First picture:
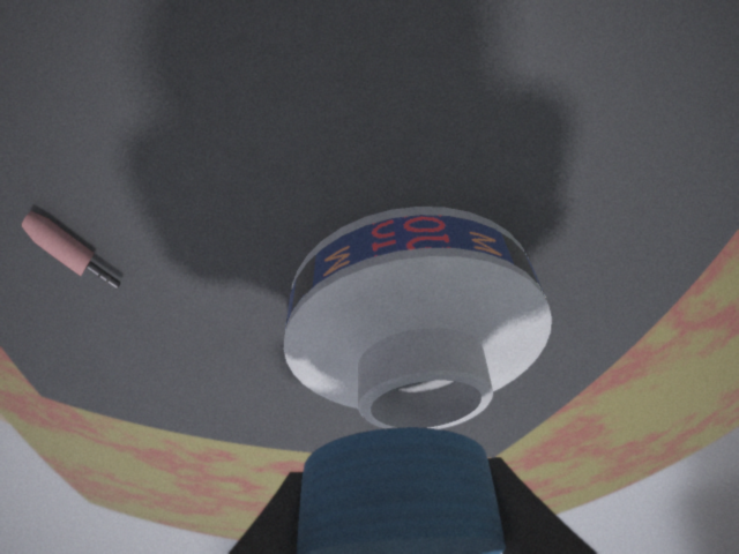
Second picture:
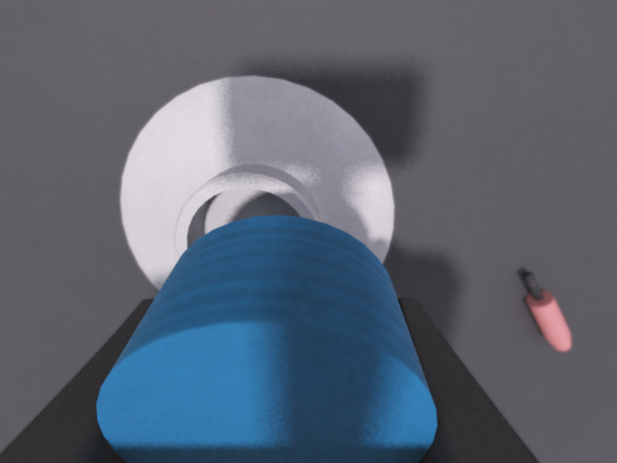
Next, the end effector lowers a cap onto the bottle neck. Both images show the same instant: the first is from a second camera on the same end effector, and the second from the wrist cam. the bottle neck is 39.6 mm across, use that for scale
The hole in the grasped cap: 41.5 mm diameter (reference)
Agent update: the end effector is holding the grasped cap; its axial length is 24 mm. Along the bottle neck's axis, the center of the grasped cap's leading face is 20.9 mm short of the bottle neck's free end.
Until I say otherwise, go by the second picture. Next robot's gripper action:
Tilt the cap's tail end 2.3 degrees to the left and 9.5 degrees nearer to the camera, pivoting on its leading end. Move the cap 11.1 mm to the left and 2.7 mm nearer to the camera. Then guide it straight on.
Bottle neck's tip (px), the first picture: (426, 407)
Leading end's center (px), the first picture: (395, 473)
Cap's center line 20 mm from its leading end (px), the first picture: (400, 547)
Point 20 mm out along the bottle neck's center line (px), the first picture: (433, 472)
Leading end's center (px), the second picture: (282, 313)
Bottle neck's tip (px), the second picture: (249, 248)
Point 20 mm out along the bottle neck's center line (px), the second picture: (232, 288)
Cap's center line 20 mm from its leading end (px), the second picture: (272, 409)
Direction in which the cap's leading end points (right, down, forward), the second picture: [0.00, -0.51, 0.86]
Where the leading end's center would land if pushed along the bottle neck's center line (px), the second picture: (287, 267)
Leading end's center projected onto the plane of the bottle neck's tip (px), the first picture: (391, 401)
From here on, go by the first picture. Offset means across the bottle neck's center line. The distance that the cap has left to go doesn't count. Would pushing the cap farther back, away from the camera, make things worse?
No
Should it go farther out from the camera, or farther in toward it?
Farther out from the camera, 6.1 mm.
